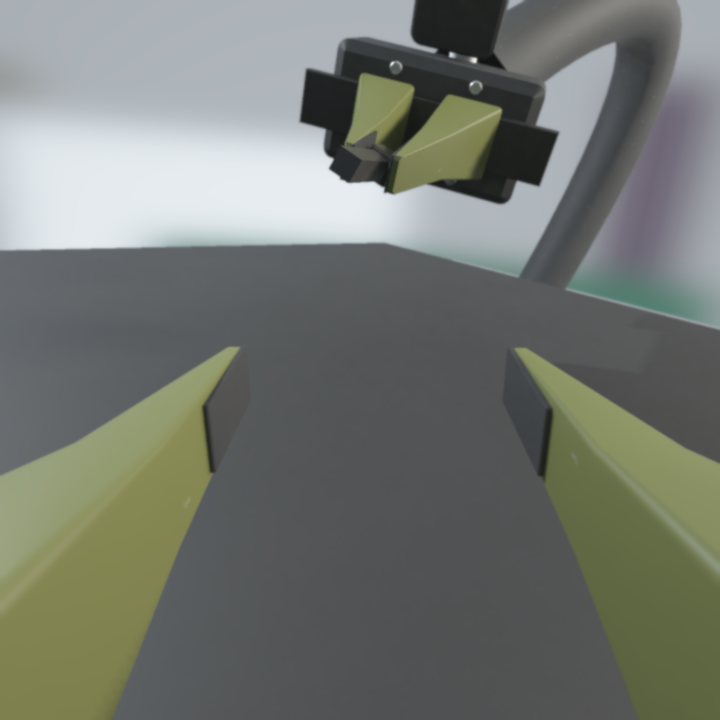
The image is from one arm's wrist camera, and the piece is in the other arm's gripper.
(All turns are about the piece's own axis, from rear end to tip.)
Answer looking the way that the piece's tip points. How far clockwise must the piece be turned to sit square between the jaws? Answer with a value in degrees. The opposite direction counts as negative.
18

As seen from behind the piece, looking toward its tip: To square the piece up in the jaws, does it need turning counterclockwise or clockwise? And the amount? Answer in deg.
Clockwise, 18°

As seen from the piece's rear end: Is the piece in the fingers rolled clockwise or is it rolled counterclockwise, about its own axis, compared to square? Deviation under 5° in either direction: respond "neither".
Counterclockwise
